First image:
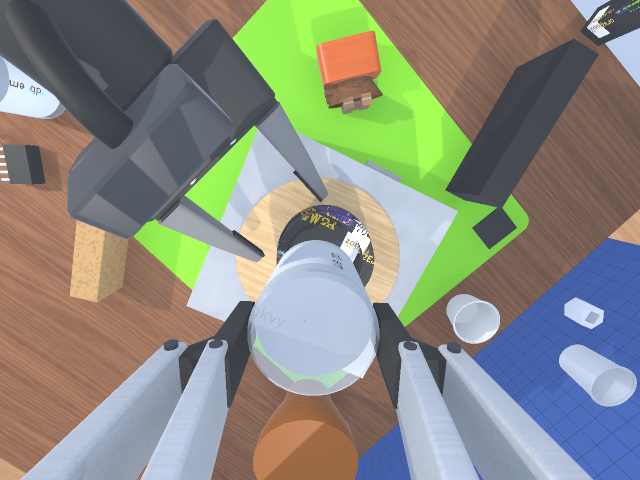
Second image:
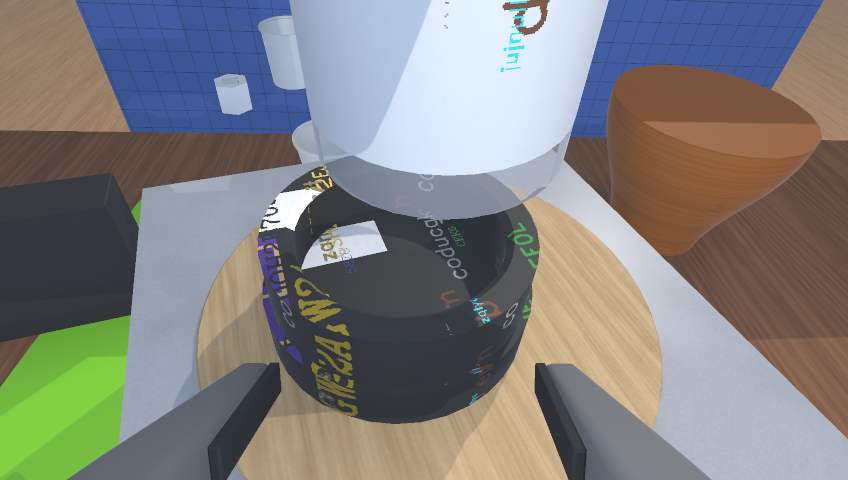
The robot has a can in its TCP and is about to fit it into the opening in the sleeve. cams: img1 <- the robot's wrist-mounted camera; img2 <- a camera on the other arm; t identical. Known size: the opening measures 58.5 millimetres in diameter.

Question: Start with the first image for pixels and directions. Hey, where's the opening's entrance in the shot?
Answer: (325, 261)
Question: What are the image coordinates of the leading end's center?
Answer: (315, 279)
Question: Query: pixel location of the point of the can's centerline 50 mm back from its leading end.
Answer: (314, 307)
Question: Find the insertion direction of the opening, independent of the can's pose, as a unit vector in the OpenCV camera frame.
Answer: [-0.01, -0.22, 0.97]
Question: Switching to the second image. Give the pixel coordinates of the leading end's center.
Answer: (439, 141)
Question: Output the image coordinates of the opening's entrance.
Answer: (401, 226)
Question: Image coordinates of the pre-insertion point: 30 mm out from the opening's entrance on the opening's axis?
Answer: (404, 129)
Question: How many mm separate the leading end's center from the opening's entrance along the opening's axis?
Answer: 28.6 mm
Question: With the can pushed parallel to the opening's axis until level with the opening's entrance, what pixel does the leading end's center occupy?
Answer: (431, 232)
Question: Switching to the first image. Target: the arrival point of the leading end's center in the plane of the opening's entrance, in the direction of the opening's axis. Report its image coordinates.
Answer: (315, 266)
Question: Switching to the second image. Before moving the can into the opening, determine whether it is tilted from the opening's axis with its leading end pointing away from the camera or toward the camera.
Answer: away
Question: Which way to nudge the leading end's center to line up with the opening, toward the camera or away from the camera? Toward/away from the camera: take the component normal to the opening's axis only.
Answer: away
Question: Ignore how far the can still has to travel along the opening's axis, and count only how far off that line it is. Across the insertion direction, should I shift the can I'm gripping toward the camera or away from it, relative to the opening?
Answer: I should shift it away from the camera.
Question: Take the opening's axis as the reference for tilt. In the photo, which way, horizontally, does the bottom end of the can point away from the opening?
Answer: Right
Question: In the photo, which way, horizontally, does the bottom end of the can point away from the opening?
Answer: Right
